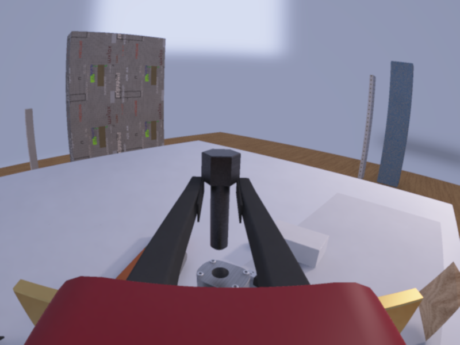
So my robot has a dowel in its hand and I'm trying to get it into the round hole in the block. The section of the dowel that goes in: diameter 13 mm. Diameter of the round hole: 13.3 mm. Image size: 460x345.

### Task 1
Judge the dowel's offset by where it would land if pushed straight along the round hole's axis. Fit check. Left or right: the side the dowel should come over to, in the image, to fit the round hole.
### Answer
Right
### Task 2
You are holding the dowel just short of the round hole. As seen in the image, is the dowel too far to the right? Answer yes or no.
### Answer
No
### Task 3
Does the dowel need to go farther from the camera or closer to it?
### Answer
Closer to the camera, by 7.4 mm.
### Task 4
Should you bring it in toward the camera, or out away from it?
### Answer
In toward the camera
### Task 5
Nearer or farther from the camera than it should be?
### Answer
farther
